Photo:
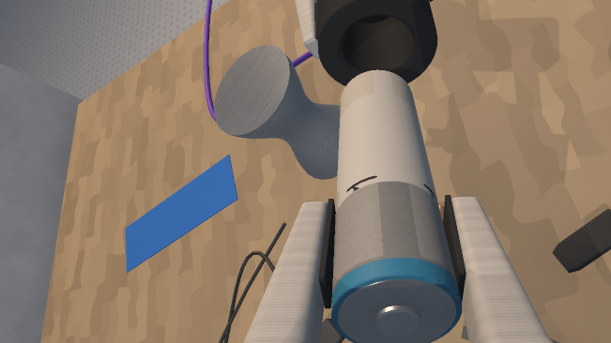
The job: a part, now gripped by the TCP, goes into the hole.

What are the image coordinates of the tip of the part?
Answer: (377, 103)

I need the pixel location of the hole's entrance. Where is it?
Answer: (378, 49)

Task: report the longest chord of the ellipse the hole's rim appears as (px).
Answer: 72

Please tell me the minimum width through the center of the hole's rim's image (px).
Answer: 57

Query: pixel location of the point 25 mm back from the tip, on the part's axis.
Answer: (381, 154)

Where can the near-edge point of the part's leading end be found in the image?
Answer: (372, 69)

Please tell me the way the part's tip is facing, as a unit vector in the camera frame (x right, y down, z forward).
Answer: [-0.04, -0.62, 0.78]

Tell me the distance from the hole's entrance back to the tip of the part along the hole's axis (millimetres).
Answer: 21.6

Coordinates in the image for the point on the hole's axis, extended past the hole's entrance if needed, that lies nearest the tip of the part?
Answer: (384, 100)

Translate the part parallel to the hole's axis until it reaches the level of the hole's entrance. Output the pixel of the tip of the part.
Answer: (371, 52)

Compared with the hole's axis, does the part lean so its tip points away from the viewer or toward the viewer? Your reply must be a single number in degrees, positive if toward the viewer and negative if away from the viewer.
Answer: -18

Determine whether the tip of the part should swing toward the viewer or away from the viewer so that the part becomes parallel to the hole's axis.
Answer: toward

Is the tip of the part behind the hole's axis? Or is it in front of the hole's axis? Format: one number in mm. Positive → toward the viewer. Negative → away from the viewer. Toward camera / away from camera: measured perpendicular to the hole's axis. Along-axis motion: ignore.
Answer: -1.0

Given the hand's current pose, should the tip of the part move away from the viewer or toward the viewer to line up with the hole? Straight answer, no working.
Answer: toward
